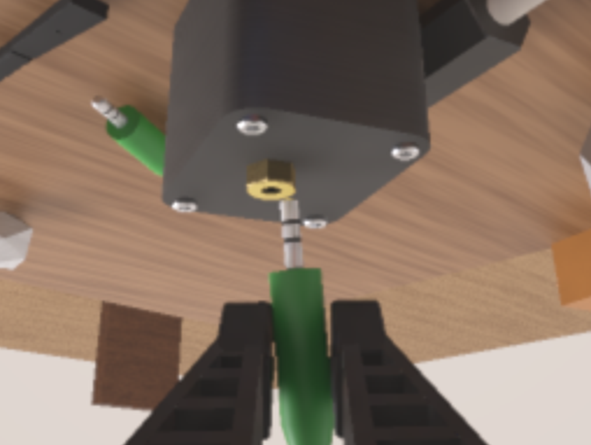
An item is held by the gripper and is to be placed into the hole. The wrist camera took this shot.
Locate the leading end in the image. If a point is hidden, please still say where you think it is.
(288,199)
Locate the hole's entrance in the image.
(271,190)
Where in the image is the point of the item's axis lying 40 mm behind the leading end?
(307,412)
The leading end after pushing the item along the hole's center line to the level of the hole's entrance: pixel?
(288,197)
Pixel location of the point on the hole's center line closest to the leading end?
(271,192)
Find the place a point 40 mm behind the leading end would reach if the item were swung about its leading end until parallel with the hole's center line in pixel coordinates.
(289,412)
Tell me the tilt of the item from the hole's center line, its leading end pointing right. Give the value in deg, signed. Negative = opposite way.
-5
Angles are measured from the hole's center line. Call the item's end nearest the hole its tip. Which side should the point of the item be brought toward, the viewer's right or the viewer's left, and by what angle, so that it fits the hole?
The viewer's right, 5°
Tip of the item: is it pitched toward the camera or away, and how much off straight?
Toward, 13°
